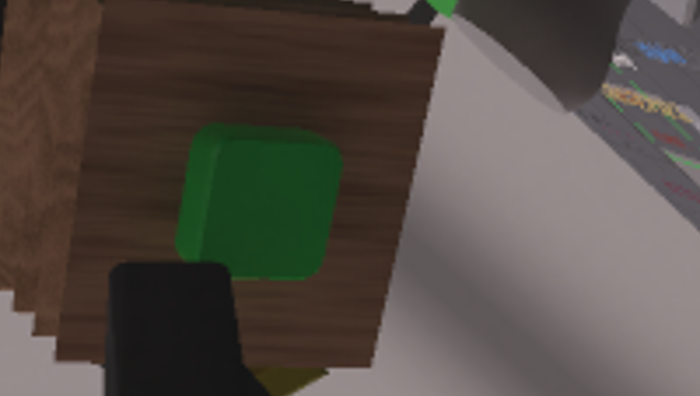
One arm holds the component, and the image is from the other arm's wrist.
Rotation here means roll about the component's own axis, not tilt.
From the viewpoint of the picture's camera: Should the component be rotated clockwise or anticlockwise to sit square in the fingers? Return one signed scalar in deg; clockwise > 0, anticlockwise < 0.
-32
